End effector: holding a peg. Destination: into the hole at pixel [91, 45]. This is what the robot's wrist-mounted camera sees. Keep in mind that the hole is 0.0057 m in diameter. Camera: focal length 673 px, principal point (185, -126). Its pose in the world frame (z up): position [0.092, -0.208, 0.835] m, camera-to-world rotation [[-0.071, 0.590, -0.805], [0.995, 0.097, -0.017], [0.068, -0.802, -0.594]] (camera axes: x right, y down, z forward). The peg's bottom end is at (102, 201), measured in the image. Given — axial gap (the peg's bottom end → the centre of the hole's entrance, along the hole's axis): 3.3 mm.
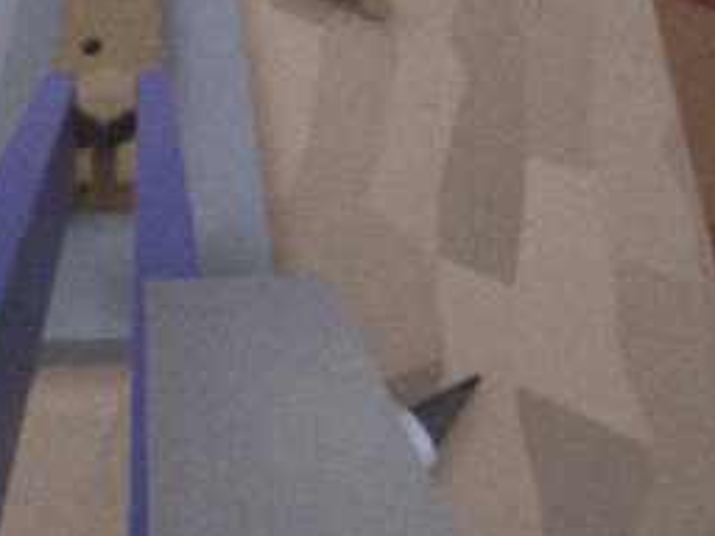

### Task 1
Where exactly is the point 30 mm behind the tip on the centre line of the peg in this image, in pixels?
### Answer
(106, 103)

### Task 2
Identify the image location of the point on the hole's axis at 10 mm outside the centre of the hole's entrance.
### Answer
(90, 19)

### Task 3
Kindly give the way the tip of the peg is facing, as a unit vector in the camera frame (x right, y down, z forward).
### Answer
[-0.09, 0.84, 0.53]

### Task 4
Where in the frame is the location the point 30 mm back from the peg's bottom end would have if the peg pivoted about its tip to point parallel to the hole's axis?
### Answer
(101, 114)

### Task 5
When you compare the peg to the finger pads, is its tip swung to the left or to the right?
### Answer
Left

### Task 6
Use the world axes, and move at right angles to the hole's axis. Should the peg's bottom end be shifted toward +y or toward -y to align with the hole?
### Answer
-y

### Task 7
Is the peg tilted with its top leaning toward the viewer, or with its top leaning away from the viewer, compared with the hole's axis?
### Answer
Away

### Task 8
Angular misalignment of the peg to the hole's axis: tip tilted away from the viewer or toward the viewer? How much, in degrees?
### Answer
Toward, 4 degrees

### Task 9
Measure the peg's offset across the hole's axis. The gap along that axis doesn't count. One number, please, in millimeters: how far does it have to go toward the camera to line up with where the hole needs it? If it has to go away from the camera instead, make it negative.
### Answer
-42.3 mm

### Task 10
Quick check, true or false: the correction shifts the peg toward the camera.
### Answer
False

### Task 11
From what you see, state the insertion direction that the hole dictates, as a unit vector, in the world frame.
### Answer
[0.00, 0.00, -1.00]

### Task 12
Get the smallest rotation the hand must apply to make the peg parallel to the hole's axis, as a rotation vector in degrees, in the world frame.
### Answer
[1, 4, 0]
